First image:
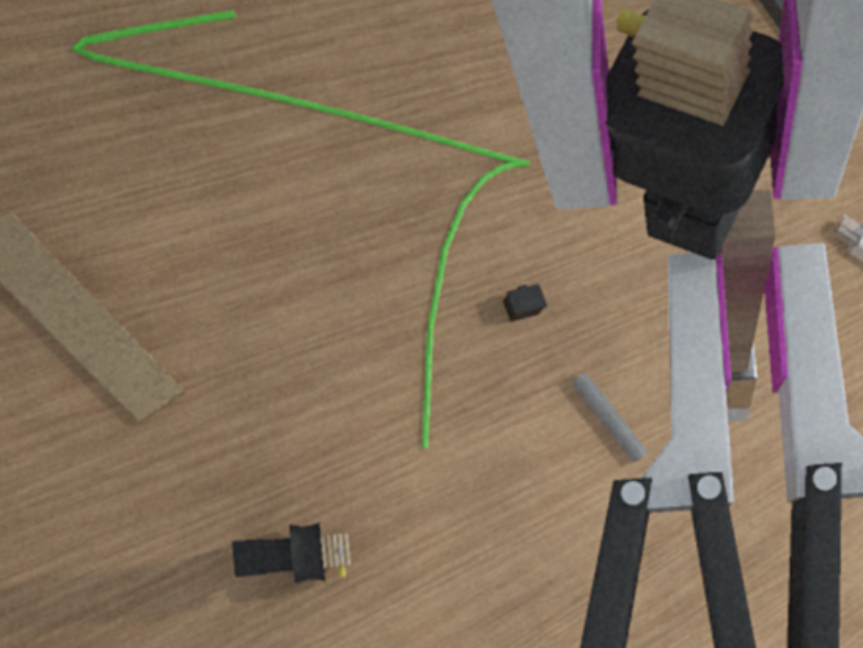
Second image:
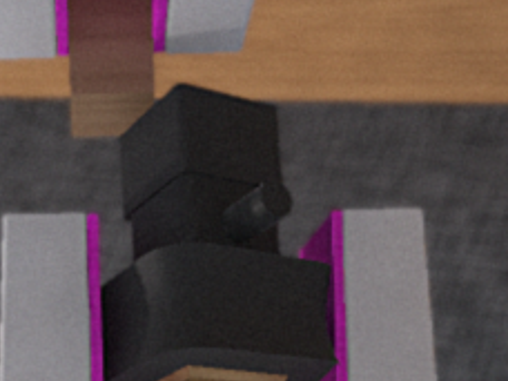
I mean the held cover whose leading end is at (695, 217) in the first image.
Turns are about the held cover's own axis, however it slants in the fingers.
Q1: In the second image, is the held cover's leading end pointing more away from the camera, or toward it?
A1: Away

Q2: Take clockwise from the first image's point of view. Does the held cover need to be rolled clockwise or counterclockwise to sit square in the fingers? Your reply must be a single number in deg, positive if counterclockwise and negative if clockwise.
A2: +26

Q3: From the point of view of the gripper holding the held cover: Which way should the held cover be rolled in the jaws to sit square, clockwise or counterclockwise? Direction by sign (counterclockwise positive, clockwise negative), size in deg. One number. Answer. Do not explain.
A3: +26

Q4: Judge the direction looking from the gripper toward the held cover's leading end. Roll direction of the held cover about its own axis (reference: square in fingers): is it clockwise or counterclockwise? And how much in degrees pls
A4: Clockwise, 26 deg
